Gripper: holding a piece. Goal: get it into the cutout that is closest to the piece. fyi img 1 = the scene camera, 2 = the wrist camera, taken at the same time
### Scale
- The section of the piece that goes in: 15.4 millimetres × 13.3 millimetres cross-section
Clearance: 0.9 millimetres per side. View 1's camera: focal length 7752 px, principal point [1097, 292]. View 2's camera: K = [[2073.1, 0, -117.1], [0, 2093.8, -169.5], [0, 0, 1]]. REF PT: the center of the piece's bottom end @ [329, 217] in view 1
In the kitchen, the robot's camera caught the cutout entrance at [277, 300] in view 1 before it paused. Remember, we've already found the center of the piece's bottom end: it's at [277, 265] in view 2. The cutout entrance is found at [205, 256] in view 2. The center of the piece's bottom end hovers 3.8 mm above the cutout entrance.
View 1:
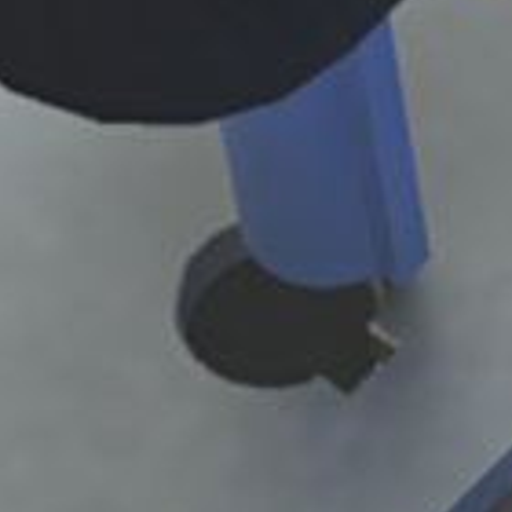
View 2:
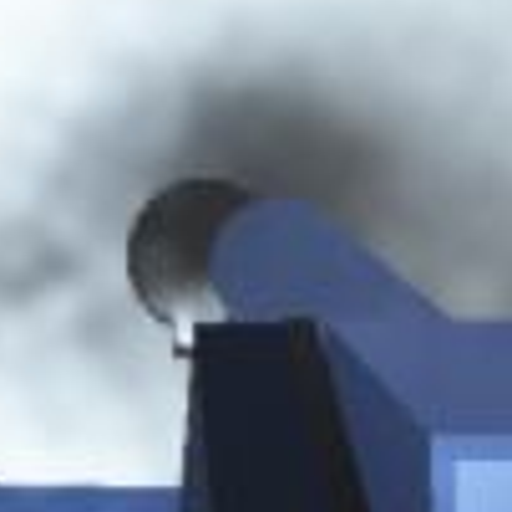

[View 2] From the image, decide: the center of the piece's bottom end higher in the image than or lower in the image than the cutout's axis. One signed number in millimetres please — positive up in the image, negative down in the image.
0
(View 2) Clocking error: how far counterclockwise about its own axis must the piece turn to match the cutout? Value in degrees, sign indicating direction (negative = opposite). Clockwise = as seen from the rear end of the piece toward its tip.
-1
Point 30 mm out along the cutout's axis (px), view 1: [232, 79]
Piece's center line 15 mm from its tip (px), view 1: [307, 107]
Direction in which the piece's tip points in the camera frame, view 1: [0.02, 0.53, 0.85]
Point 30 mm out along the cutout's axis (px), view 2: [261, 325]
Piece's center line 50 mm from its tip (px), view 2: [407, 402]
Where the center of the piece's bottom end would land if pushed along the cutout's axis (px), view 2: [270, 257]
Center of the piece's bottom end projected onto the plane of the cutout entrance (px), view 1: [334, 245]
